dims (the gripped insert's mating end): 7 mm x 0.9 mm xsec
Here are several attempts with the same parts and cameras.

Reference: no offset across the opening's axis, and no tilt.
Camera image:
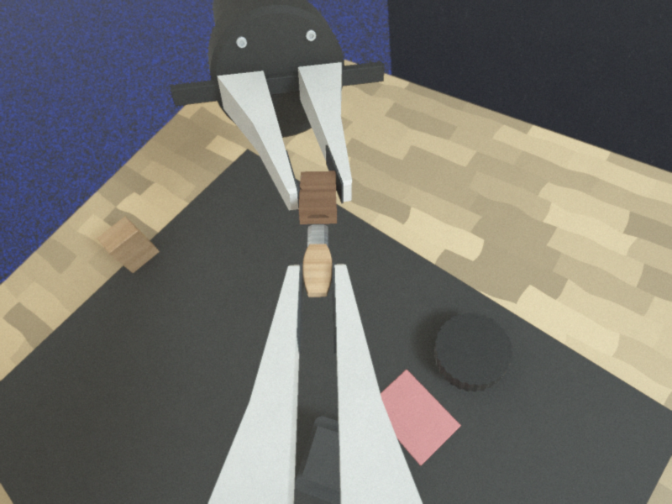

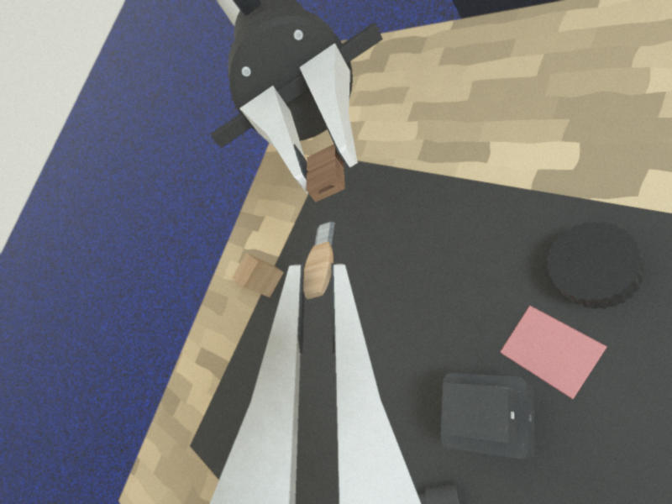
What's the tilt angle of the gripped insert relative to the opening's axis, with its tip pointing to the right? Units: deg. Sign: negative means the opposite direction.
+7

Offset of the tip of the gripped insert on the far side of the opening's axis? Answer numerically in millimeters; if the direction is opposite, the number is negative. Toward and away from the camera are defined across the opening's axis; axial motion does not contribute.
-2.5

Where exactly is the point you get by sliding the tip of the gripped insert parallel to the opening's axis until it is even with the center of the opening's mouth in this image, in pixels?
[325, 184]

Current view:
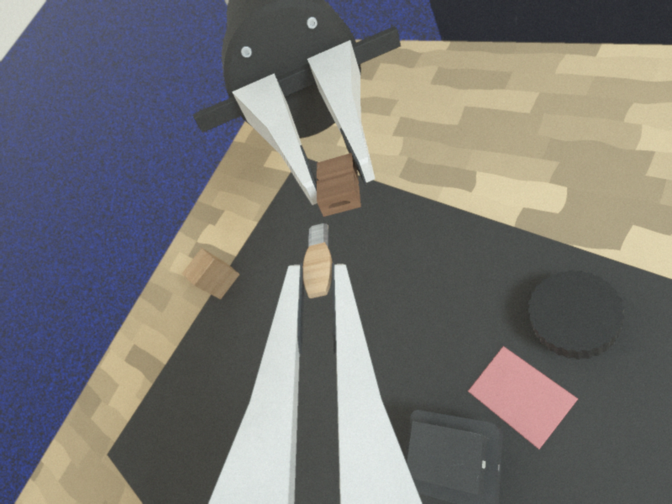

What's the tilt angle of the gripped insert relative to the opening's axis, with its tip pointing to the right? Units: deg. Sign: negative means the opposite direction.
0

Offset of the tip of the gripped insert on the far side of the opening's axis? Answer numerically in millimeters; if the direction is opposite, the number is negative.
+9.6

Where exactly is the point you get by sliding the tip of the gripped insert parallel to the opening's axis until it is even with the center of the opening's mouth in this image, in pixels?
[317, 225]

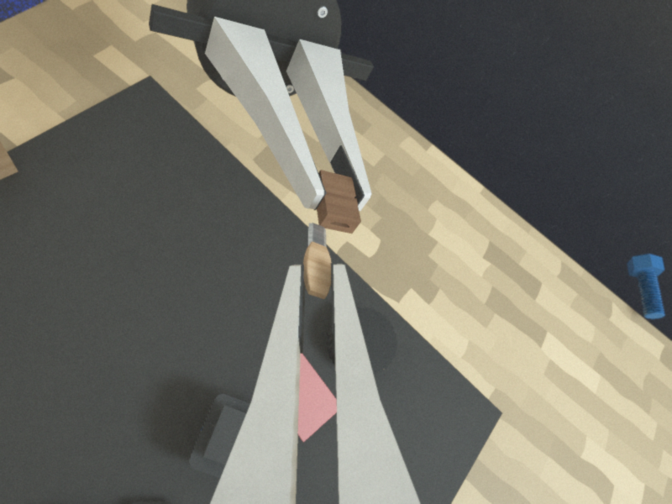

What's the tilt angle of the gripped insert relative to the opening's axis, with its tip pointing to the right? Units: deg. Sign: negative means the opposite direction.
+5

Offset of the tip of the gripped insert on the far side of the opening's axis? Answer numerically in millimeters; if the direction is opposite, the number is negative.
-2.1

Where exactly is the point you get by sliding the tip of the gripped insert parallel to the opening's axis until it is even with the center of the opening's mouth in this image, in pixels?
[317, 224]

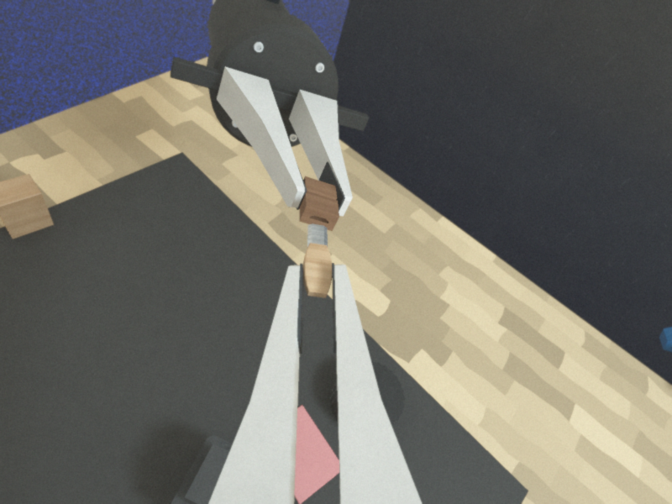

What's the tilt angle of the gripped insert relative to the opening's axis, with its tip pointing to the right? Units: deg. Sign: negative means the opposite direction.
+3

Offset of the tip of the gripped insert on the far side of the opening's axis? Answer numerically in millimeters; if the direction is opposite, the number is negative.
-4.6

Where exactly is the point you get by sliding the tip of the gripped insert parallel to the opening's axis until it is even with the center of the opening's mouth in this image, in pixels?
[316, 209]

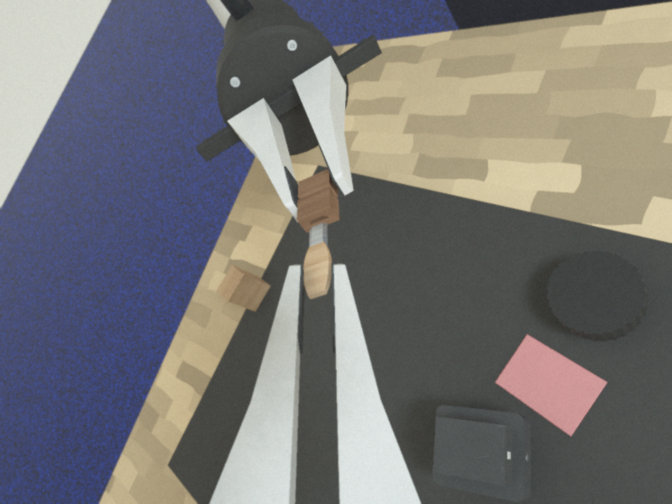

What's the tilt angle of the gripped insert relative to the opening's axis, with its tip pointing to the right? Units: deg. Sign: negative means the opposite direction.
0

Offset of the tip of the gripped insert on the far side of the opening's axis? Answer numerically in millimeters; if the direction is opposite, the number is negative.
0.0

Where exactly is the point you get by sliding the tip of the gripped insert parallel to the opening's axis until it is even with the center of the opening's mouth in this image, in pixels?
[317, 219]
